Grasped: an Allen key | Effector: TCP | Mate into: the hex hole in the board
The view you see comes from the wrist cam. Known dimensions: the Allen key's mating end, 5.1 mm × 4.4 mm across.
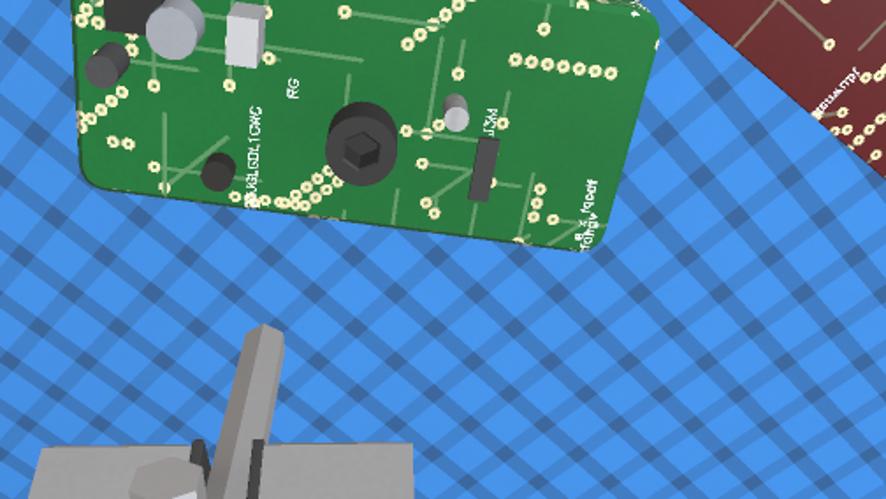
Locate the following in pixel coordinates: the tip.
[265, 341]

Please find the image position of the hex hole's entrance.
[361, 152]

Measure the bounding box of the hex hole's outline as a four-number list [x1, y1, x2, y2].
[344, 134, 378, 168]

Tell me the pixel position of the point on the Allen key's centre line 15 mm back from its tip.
[250, 410]

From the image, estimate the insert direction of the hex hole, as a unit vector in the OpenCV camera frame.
[0.01, -0.56, 0.83]

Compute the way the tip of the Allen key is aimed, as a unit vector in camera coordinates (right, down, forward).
[-0.01, -0.54, 0.84]

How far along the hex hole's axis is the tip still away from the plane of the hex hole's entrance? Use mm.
41.3 mm

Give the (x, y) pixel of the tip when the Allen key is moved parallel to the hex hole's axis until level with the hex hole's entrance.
[298, 203]

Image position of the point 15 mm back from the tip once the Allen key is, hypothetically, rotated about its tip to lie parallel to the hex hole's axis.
[248, 414]

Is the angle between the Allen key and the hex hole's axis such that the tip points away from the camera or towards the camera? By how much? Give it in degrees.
1.7° away

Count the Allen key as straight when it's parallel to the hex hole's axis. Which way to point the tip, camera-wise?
Toward the camera.

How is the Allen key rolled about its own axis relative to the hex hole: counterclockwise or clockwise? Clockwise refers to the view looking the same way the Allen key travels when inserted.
counterclockwise

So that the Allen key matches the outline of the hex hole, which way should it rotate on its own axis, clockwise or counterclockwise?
clockwise

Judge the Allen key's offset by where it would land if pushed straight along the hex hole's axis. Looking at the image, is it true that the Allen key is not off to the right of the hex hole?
Yes

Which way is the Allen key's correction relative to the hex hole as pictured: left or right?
Right

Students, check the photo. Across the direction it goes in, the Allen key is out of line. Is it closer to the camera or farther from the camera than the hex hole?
Farther

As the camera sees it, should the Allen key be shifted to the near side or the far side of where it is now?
the near side

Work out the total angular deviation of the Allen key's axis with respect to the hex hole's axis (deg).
1.8
